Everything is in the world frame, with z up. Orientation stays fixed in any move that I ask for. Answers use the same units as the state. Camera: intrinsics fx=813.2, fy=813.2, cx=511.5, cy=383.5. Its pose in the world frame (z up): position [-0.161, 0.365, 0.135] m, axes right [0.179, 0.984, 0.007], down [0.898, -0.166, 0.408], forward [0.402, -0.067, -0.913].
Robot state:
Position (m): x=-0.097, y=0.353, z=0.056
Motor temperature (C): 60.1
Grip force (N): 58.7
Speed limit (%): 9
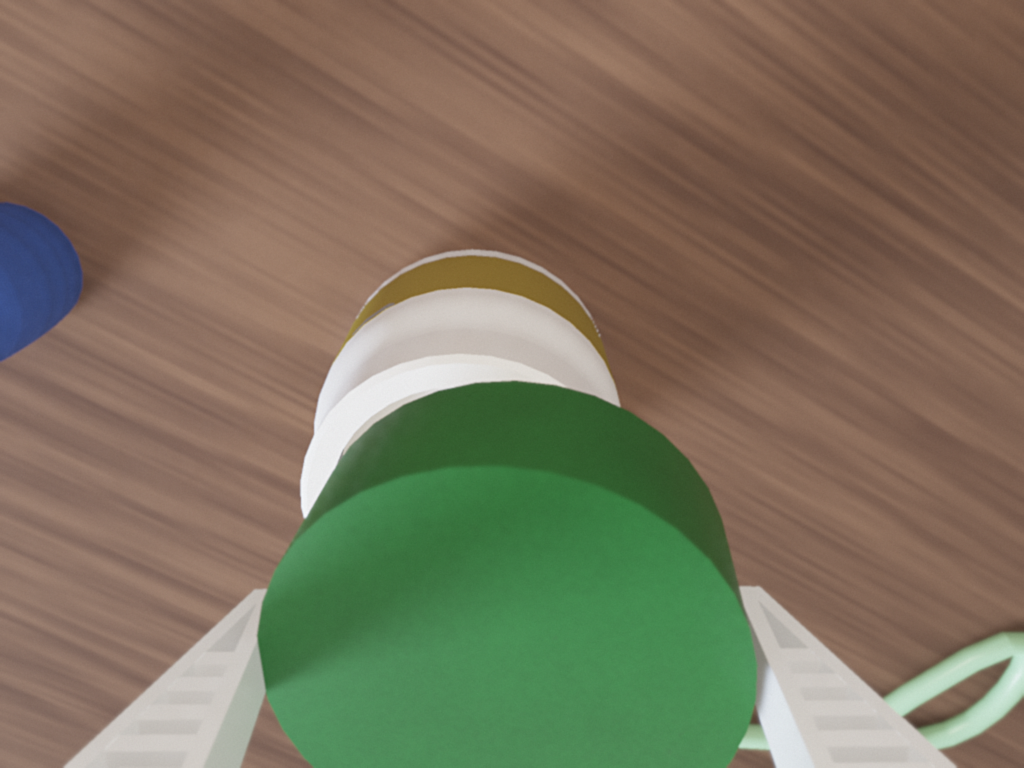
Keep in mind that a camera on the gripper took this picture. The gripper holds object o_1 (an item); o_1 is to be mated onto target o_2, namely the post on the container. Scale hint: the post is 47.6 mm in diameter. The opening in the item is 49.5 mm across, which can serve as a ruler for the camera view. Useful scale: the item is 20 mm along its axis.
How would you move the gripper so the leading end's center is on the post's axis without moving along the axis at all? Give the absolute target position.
x=-0.099, y=0.346, z=0.056
